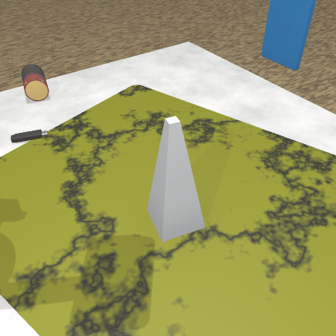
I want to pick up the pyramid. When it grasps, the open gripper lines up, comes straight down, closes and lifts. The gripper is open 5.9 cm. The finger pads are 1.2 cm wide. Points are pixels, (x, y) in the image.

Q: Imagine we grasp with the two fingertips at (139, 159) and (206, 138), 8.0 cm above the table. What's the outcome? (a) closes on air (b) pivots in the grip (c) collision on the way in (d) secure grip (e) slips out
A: d
